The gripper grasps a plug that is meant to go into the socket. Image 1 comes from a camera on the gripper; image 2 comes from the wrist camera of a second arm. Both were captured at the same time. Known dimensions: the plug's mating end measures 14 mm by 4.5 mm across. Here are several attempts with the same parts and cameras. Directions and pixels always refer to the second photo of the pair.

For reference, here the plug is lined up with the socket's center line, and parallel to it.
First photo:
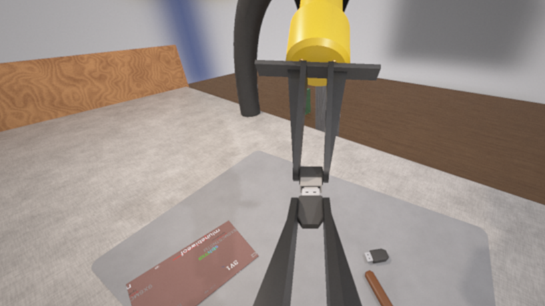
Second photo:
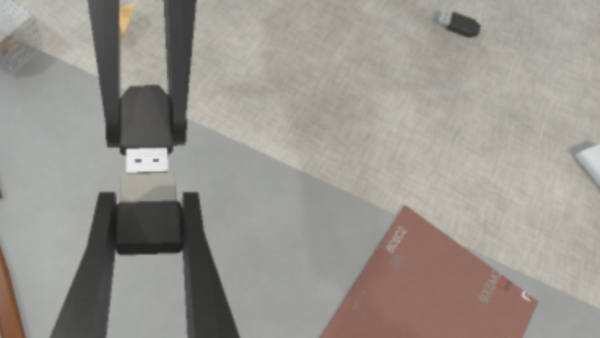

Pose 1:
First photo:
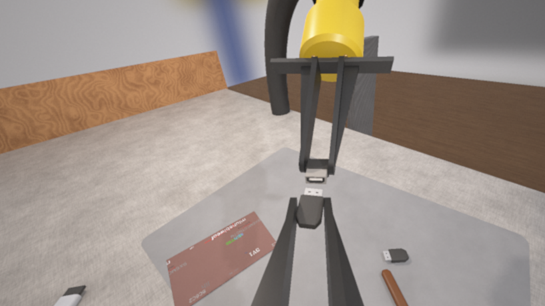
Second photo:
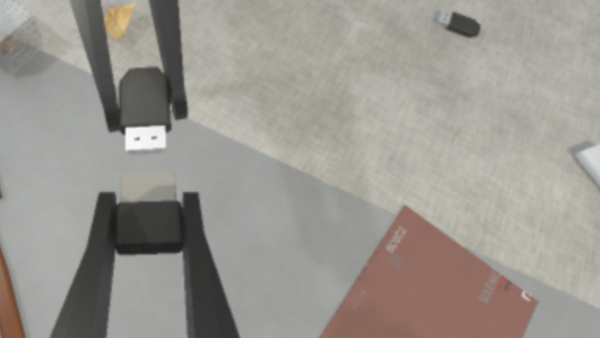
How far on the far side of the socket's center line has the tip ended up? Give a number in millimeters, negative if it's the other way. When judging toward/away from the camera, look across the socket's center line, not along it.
1.5

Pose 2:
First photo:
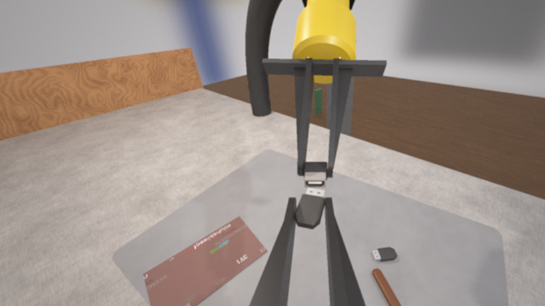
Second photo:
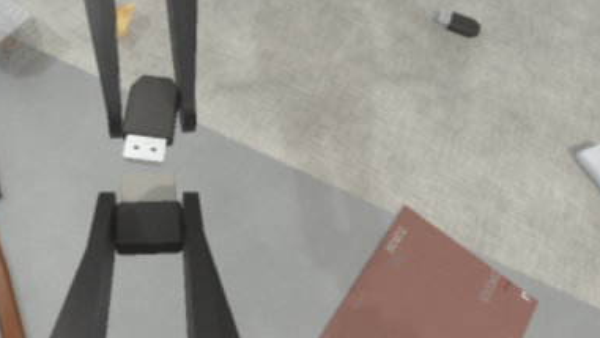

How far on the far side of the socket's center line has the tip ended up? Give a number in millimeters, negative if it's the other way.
1.5

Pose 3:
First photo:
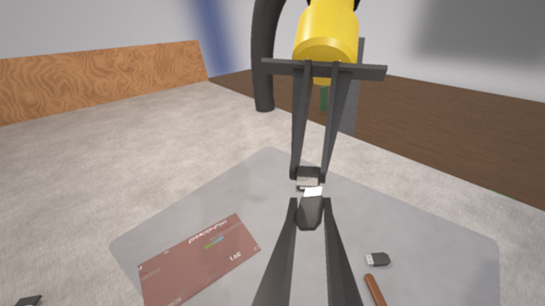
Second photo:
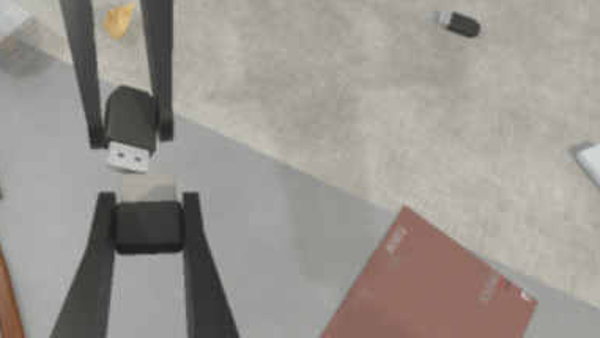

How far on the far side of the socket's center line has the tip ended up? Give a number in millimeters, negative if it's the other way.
-2.4

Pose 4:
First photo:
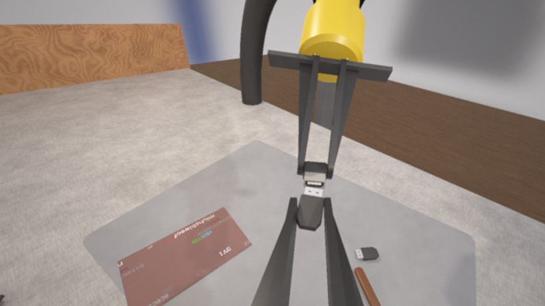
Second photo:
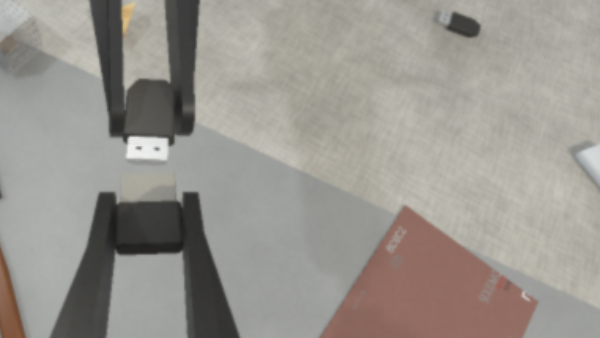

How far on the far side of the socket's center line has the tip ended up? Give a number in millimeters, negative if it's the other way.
0.1
